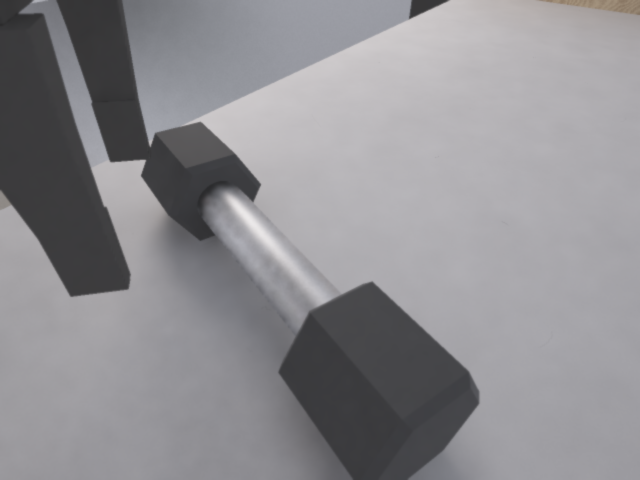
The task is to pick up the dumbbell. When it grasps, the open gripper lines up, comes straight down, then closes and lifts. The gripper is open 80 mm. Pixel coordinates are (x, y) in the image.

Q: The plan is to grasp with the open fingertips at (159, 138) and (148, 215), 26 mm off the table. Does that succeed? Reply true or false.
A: false
